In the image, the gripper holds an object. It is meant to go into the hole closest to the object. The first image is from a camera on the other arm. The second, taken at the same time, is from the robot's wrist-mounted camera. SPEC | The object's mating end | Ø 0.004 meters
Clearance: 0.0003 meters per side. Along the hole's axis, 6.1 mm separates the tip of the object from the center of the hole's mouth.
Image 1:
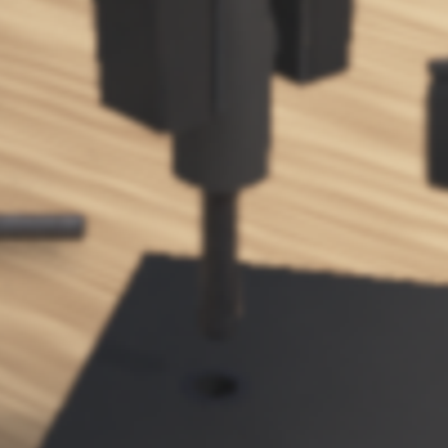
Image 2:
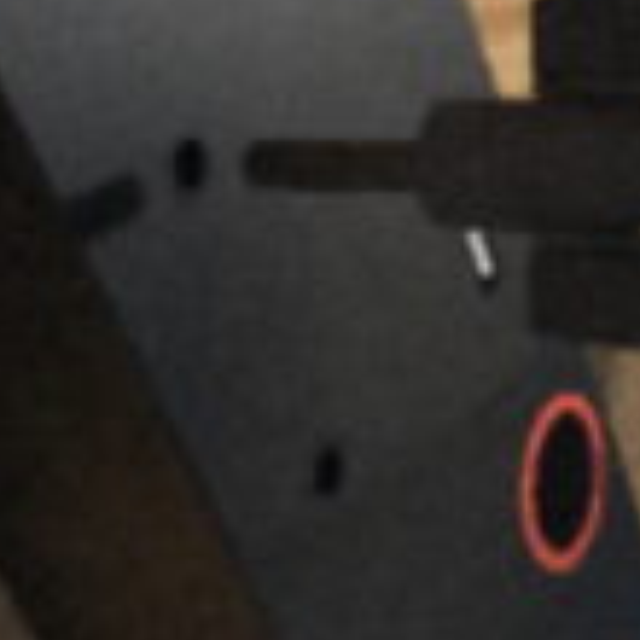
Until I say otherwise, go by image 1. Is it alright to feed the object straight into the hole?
Yes. It's lined up and straight, so guide it straight in.
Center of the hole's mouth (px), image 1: (215,386)
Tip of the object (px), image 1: (218,333)
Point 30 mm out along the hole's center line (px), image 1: (218,112)
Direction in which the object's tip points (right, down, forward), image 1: [-0.02, 0.94, 0.34]
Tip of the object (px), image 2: (251,165)
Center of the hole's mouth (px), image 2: (189,165)
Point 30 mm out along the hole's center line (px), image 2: (515,164)
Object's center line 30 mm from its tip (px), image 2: (594,164)
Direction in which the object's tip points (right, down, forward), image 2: [-0.85, -0.02, 0.52]
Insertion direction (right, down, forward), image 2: [-0.85, -0.02, 0.52]
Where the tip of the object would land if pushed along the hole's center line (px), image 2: (191,165)
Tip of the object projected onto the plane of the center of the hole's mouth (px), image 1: (217,387)
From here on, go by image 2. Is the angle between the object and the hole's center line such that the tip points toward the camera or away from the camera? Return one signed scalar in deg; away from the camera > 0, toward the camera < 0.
0
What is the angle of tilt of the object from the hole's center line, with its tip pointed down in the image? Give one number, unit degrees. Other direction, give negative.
0
